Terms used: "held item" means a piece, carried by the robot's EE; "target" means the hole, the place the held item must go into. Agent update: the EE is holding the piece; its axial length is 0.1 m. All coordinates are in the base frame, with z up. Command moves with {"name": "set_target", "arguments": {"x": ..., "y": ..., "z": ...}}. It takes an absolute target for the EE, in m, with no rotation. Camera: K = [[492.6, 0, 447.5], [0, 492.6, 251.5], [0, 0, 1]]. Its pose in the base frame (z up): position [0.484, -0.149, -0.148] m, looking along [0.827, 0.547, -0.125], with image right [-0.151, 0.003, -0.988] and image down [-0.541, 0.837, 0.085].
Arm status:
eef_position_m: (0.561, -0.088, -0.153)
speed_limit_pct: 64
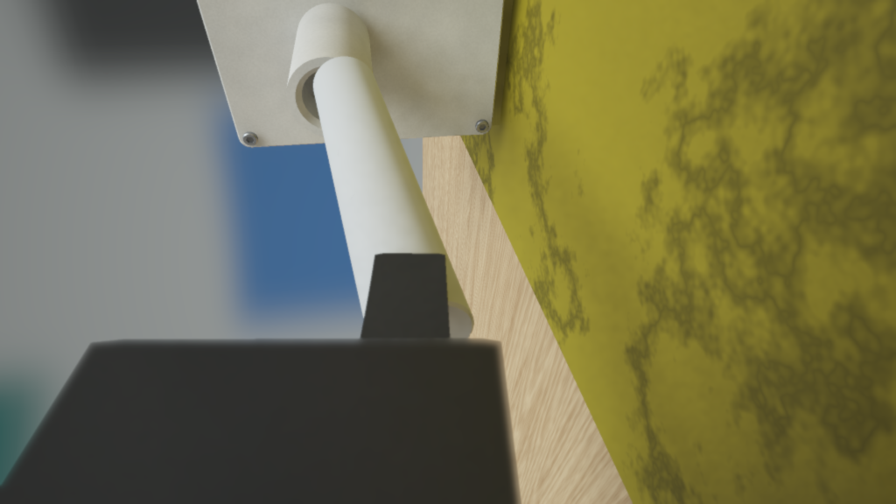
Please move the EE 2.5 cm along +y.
{"name": "set_target", "arguments": {"x": 0.561, "y": -0.063, "z": -0.153}}
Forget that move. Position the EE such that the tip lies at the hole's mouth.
{"name": "set_target", "arguments": {"x": 0.572, "y": -0.081, "z": -0.147}}
